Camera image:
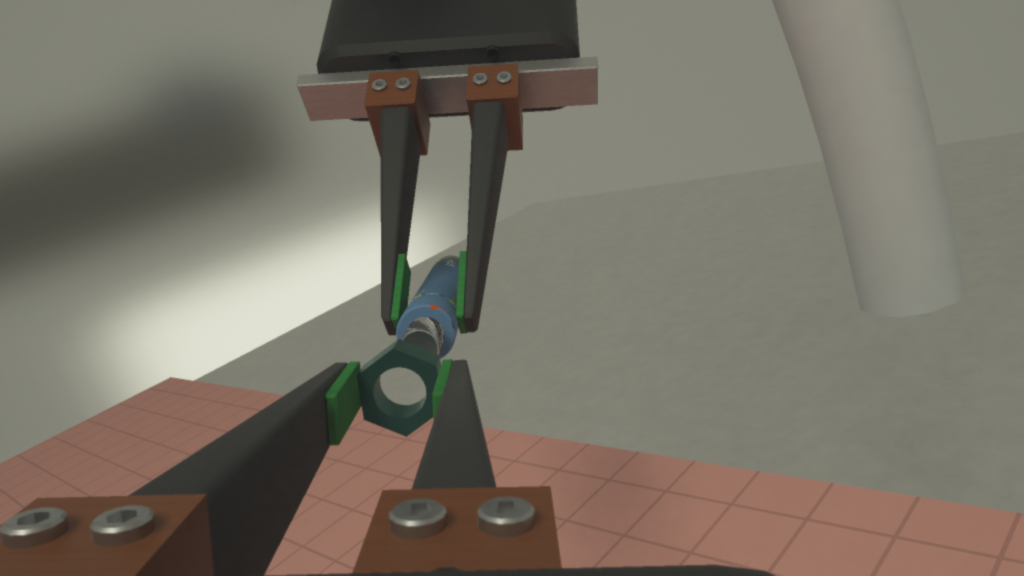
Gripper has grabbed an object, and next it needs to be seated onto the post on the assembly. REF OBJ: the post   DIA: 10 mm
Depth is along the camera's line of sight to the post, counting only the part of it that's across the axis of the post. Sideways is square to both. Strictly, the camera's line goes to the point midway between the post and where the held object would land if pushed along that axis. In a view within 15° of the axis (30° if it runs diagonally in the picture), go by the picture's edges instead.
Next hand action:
It's lined up and straight, so push it straight on.
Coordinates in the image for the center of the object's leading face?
(405, 381)
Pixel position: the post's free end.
(419, 349)
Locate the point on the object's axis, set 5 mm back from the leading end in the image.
(402, 387)
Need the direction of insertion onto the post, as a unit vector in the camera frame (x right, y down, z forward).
[-0.01, -0.17, 0.99]
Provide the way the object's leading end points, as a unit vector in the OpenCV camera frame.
[-0.01, -0.17, 0.99]
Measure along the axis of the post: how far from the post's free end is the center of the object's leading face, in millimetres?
27 mm
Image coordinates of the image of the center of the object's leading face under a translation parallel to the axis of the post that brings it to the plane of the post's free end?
(419, 349)
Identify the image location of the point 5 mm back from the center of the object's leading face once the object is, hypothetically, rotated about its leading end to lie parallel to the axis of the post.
(402, 387)
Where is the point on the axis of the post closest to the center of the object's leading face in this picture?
(405, 381)
